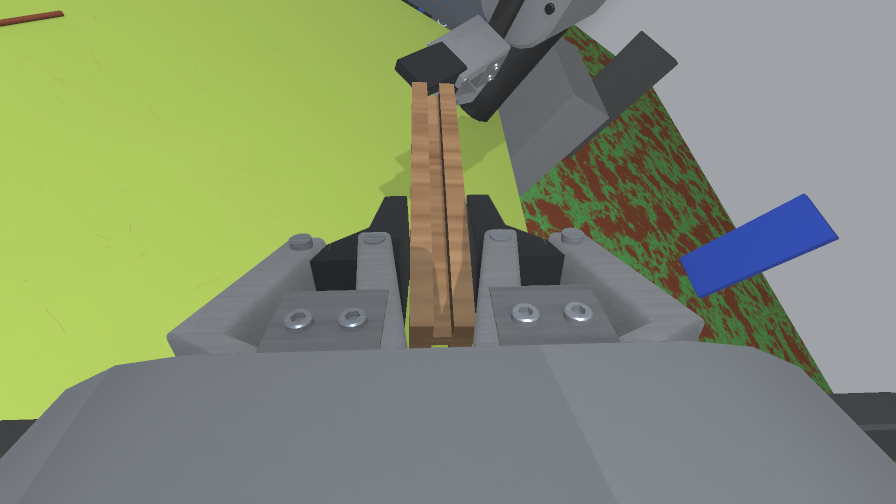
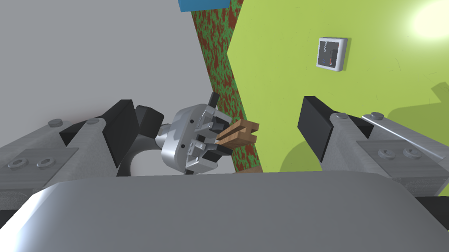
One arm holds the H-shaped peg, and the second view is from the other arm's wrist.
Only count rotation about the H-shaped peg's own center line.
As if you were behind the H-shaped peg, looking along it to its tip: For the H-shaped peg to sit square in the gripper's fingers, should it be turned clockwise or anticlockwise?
Anticlockwise
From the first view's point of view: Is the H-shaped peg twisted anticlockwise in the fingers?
No
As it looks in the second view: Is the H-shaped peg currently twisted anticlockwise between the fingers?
Yes
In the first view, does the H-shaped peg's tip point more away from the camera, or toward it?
Away
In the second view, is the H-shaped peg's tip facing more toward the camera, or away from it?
Toward
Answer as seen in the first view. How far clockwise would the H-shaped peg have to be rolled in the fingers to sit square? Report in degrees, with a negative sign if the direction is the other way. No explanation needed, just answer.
-4.5
